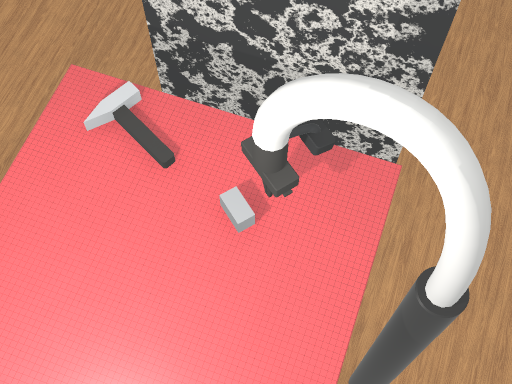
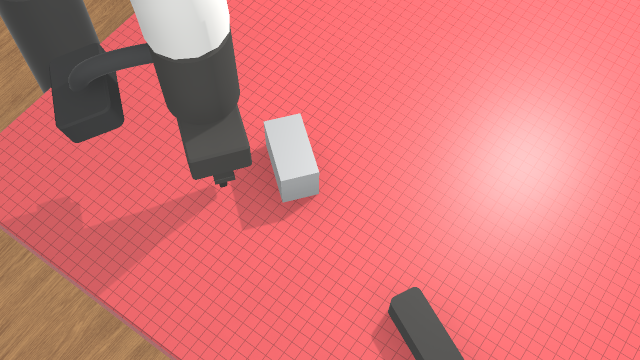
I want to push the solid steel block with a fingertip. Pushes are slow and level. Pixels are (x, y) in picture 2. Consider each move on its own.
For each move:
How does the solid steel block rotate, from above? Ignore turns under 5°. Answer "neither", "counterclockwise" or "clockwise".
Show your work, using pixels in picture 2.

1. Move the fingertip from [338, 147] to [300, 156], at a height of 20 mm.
Center of mass: [291, 157]
The line of the push goes through the center of mass.
That leaves almost no lever to turn it.
Answer: neither

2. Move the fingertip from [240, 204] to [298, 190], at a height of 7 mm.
Center of mass: [291, 157]
Looking along the push, its line passes 28 mm right of the center of mass.
Pushing on the right turns it counterclockwise.
Answer: counterclockwise

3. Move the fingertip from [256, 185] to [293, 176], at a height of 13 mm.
Center of mass: [291, 157]
Looking along the push, its line passes 16 mm right of the center of mass.
Pushing on the right turns it counterclockwise.
Answer: counterclockwise

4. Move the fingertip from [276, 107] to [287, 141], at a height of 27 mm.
Center of mass: [291, 157]
The line of the push goes through the center of mass.
That leaves almost no lever to turn it.
Answer: neither

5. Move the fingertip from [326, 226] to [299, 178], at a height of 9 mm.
Center of mass: [291, 157]
Looking along the push, its line passes 1 mm left of the center of mass.
That leaves almost no lever to turn it.
Answer: neither
